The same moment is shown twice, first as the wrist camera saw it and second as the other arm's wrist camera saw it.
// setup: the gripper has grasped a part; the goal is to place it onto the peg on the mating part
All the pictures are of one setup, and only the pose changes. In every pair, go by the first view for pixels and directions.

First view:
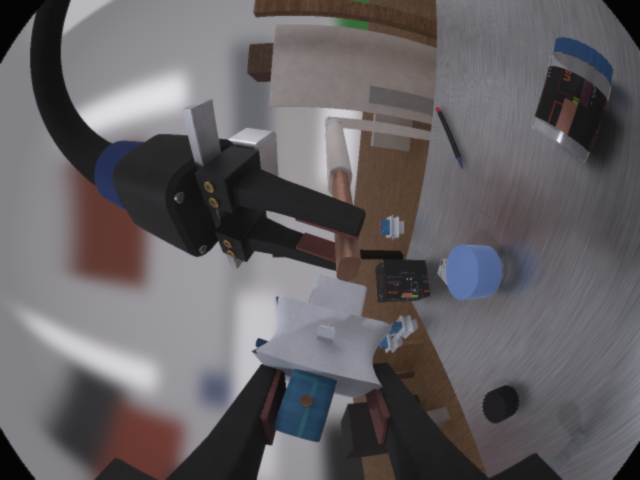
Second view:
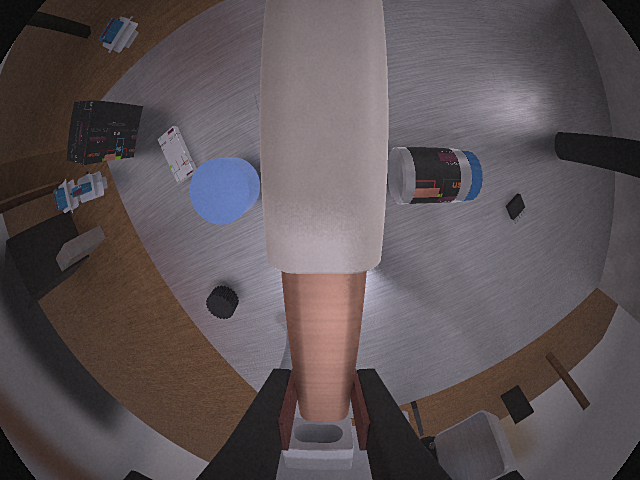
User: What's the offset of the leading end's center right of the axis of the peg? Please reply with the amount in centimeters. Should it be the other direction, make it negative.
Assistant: -0.44

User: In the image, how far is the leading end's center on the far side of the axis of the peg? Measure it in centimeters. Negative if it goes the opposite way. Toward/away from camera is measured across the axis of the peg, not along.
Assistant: 0.14

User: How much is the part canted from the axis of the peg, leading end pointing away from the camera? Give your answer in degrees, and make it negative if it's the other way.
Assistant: 4

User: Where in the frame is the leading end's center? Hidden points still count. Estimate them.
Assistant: (338, 298)

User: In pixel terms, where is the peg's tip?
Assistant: (348, 269)

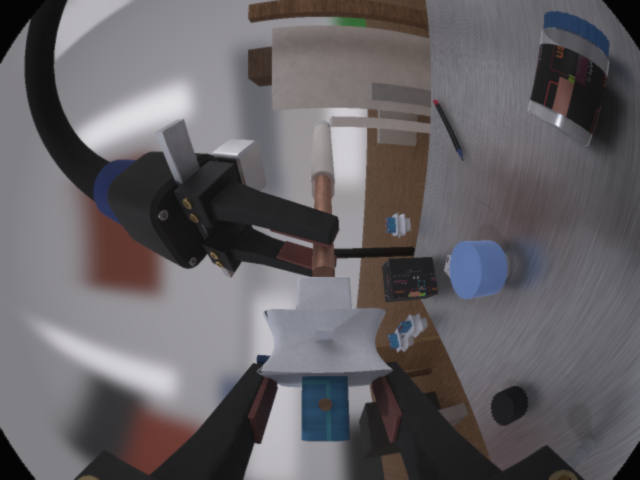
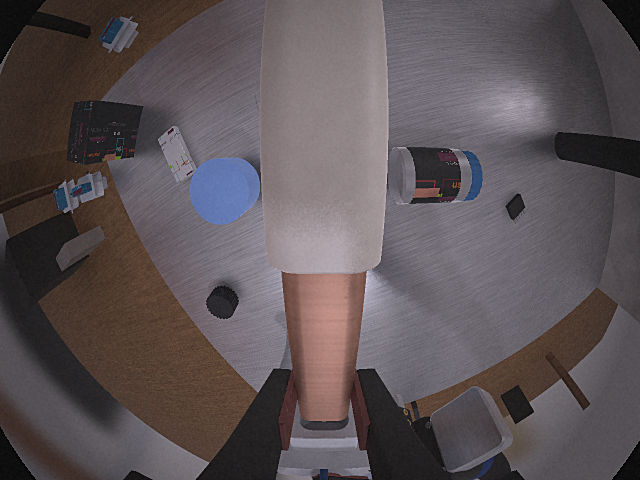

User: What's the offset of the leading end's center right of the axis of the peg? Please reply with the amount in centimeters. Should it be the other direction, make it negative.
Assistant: 0.00

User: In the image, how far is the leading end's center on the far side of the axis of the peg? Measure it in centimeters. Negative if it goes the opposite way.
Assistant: 0.00

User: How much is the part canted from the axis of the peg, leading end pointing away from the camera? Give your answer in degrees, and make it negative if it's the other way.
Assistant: 0

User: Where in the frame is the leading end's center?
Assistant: (323, 294)

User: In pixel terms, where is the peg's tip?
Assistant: (323, 278)
